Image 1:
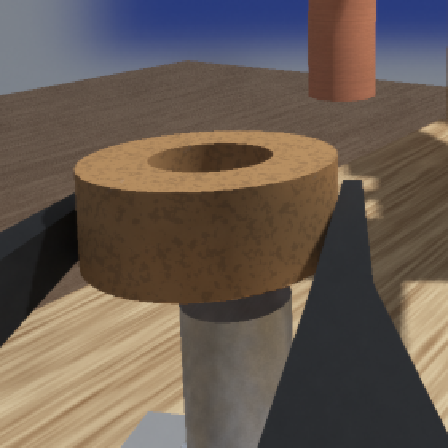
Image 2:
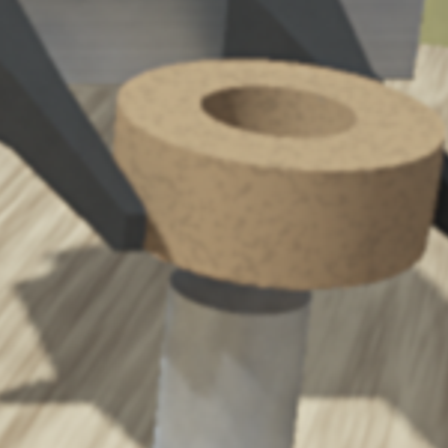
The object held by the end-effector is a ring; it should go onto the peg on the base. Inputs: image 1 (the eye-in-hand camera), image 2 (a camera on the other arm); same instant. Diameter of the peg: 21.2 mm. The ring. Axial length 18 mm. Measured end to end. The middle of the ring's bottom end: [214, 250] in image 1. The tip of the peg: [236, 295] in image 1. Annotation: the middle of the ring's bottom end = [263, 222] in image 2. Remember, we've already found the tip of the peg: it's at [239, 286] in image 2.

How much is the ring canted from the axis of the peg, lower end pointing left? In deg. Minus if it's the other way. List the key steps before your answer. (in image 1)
Lower end at [214, 250]
10 mm back along its center line: [212, 199]
If it were straight, that would be at [212, 200]
The difference has a component of 0.6 px right
At about 5.54 px/mm, that's 0.6 / 5.54 = 0.1 mm
Its rear end leans asin(0.1 / 10) = 1° that way, so its lower end points left
Answer: 1
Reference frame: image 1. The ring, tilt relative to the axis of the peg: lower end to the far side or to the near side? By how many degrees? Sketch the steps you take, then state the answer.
If it were straight, the ring would be seen about 67° from end-on
It's seen about 70° from end-on
Its rear end leans 70 - 67 = 3° to the far side, so its lower end points to the near side
Answer: 3 deg to the near side
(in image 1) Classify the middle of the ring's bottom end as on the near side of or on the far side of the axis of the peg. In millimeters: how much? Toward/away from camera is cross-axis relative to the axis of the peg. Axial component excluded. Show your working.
Image 1: lower end at [214, 250], peg at [236, 295]
Image 2: lower end at [263, 222], peg at [239, 286]
Let g be the gap along the axis, d the offset away from image 1's camera, and s the offset to the right in image 1
s ≈ -3.7 mm
In image 1 it looks 8.5 mm out along the axis: 0.9 g + 0.44 d + 0.01 s = 8.5
In image 2 it looks 10.2 mm out along the axis: 0.92 g - 0.32 d - 0.22 s = 10.2
Solving: g = 9.9 mm, d = -0.9 mm
Answer: 0.9 mm to the near side
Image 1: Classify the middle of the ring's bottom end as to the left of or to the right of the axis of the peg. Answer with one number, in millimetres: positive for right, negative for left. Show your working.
Lower end at [214, 250], peg at [236, 295]
Gap along the axis ≈ 9.9 mm
Pushed straight on, it lands at [216, 299]
Its miss has a component of 19.8 px left
Scale that way ≈ 5.39 px/mm
Offset = 19.8 / 5.39 = 3.7 mm
Answer: -3.7
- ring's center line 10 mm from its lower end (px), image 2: [271, 161]
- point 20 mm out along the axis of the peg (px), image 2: [252, 164]
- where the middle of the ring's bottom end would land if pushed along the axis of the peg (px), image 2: [257, 281]
